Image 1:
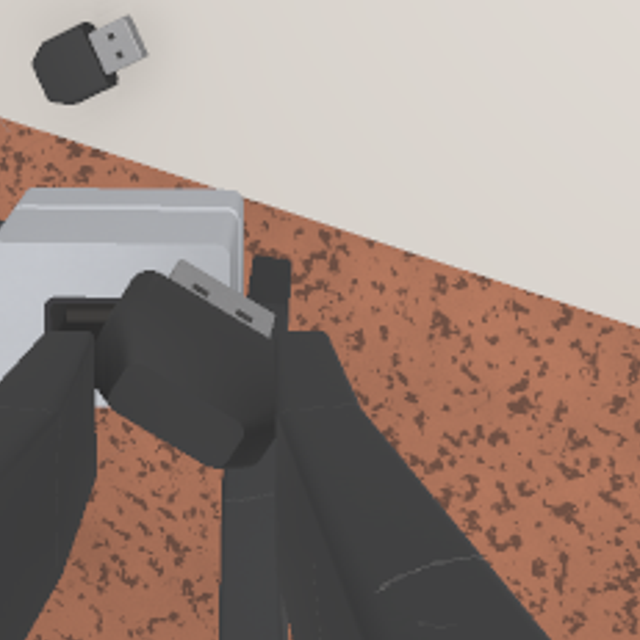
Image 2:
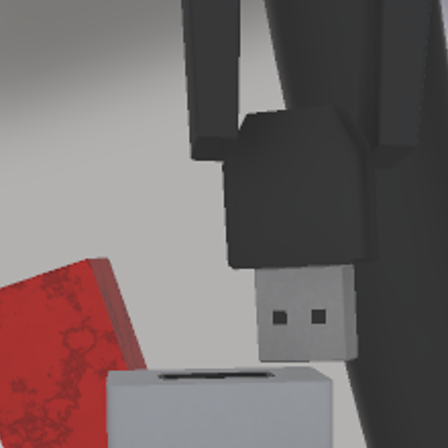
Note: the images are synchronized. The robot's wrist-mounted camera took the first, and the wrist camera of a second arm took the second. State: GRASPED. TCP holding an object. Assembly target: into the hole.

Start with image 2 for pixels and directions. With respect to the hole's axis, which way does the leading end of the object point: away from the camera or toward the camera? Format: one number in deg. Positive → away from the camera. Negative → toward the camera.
0

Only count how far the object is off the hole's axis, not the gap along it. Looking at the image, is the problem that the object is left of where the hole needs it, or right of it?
It's right of it.

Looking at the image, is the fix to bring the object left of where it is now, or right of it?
The fix is to bring it left.

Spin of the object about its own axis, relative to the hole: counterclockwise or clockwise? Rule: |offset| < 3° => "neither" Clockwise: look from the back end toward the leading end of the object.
Clockwise

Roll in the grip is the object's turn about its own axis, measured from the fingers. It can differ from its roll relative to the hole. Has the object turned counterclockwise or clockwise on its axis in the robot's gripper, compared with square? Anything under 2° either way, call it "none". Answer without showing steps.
Clockwise

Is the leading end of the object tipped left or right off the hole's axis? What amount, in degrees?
Right, 3°

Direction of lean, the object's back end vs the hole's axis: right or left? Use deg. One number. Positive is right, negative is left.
-3

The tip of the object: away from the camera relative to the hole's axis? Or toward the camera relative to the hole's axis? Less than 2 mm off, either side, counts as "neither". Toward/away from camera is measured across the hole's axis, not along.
Away

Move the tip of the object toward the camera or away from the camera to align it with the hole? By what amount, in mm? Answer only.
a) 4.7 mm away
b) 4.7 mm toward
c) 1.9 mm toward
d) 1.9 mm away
b
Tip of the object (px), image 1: (218, 302)
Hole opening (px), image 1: (109, 326)
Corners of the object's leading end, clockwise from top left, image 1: (180, 257), (276, 314), (255, 347), (159, 290)
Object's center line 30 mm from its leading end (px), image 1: (177, 411)
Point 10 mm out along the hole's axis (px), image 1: (95, 359)
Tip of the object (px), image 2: (308, 360)
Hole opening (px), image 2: (215, 375)
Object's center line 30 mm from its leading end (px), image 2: (296, 121)
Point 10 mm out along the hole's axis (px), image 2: (214, 294)
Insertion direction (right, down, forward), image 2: [0.01, 0.99, 0.11]
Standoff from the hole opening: 1.4 mm
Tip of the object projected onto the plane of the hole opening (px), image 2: (308, 371)
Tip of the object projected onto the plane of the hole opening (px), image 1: (219, 298)

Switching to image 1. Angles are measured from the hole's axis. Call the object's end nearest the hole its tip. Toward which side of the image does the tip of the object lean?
Right

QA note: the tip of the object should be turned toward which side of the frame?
Left
